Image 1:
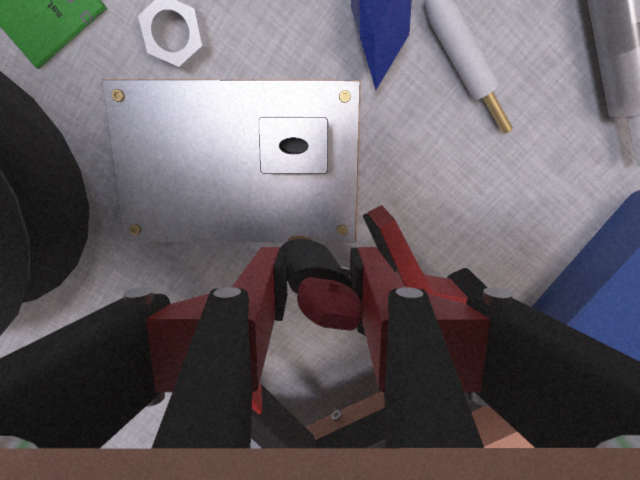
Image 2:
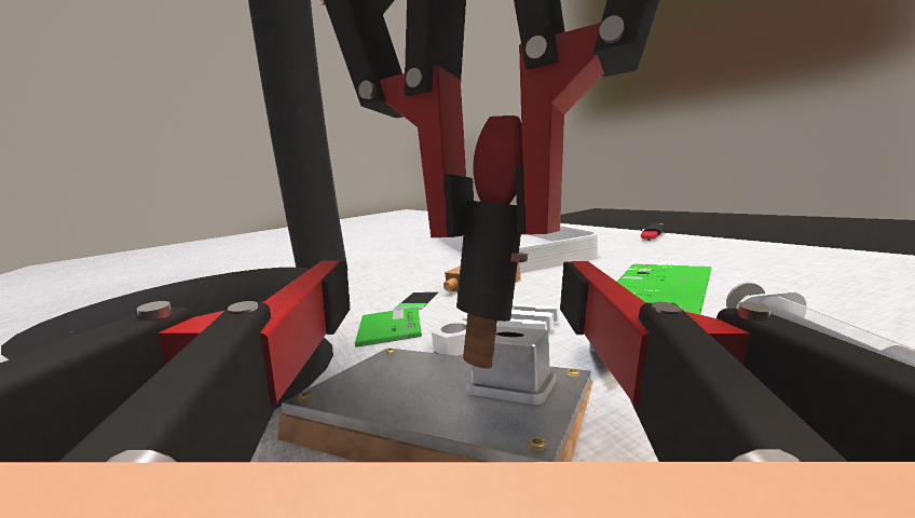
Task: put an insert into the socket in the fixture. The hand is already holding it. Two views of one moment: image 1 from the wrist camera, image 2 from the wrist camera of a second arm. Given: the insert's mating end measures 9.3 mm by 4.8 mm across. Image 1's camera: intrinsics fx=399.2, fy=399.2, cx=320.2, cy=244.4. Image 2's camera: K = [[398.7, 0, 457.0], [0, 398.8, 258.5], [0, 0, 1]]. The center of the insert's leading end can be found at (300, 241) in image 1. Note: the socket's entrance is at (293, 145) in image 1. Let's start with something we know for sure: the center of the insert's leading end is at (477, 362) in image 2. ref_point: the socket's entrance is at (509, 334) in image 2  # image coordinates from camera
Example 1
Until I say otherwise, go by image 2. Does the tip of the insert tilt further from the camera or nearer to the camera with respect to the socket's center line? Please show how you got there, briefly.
If it were straight, the insert would be seen about 70° from end-on
It's seen about 67° from end-on
Its back end leans 70 - 67 = 3° nearer to the camera, so its tip points further from the camera
So: Further

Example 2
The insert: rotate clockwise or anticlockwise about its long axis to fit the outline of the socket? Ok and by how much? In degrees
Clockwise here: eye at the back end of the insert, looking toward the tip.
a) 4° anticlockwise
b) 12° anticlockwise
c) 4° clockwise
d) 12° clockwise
b

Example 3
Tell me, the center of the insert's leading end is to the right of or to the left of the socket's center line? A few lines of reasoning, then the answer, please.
Tip at (477, 362), socket at (509, 334)
Gap along the axis ≈ 1.7 mm
Pushed straight in, it lands at (477, 368)
Its miss has a component of 33.5 px to the left
Scale that way ≈ 3.2 px/mm
Offset = 33.5 / 3.2 = 10.5 mm
So: Left

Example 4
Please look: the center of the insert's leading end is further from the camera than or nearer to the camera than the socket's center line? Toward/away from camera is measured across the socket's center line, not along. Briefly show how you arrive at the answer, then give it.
Tip at (477, 362), socket at (509, 334)
Gap along the axis ≈ 1.7 mm
Pushed straight in, it lands at (477, 368)
Its miss has a component of 32.9 px nearer to the camera
Scale that way ≈ 1.04 px/mm
Offset = 32.9 / 1.04 = 31.6 mm
So: Nearer

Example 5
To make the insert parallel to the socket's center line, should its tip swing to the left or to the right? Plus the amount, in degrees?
Right, 9°

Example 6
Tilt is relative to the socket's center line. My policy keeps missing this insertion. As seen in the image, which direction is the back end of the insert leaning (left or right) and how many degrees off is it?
Right, 9 degrees

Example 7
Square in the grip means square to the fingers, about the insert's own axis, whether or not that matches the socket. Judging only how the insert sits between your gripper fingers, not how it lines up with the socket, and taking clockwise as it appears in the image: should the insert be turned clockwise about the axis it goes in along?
No
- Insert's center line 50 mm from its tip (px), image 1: (325, 294)
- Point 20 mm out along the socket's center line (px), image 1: (289, 148)
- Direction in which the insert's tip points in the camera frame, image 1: [-0.17, -0.26, 0.95]
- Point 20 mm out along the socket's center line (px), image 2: (507, 278)
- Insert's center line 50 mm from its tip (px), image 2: (497, 178)
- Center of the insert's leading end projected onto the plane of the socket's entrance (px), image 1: (300, 240)

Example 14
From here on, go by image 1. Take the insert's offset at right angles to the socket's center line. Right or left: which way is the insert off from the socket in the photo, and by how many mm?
Right, 1.9 mm

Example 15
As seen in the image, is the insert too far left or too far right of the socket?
Too far right

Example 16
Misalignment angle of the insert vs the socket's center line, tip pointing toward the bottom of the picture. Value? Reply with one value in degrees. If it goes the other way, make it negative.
1
